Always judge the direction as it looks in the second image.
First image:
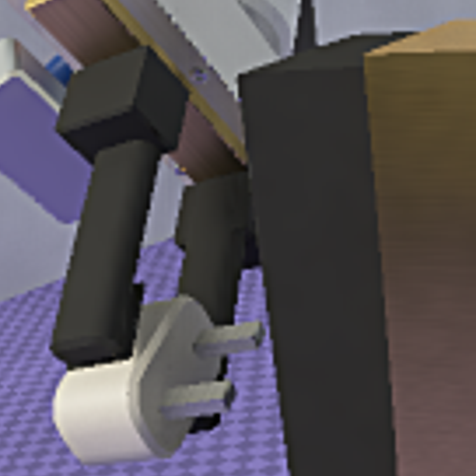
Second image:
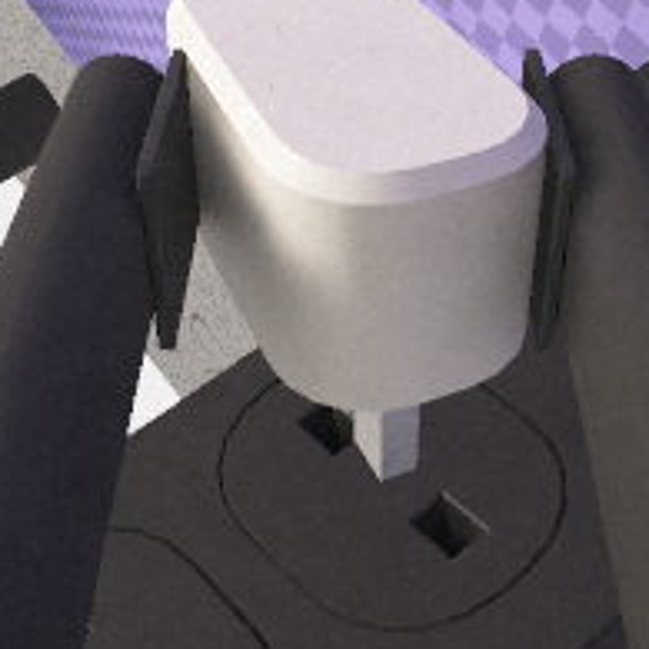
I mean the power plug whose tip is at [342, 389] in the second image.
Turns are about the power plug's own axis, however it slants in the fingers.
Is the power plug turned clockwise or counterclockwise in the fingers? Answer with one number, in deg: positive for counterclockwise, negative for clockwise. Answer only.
23.9
